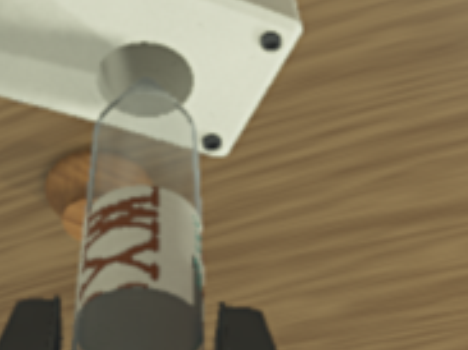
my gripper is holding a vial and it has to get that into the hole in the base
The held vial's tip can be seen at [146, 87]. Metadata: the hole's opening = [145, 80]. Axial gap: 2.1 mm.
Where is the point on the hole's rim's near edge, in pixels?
[145, 41]
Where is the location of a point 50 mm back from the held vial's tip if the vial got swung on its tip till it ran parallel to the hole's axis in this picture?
[142, 269]
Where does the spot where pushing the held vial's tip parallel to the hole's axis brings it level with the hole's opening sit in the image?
[146, 80]
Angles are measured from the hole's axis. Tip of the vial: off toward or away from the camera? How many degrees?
Away, 5°
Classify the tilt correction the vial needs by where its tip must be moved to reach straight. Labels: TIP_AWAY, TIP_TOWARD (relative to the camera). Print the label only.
TIP_TOWARD
